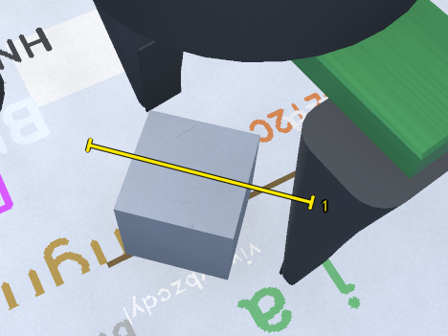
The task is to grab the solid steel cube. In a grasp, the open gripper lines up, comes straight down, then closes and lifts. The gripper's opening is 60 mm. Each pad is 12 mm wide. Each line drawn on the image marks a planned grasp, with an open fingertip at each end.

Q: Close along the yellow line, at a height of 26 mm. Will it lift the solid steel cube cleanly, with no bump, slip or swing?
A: Yes.
